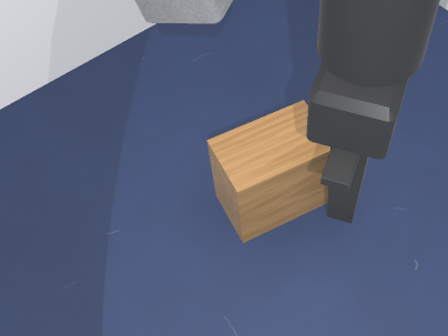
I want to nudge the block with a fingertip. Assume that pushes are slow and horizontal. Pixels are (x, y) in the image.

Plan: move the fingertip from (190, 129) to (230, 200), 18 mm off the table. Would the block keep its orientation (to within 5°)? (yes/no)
no
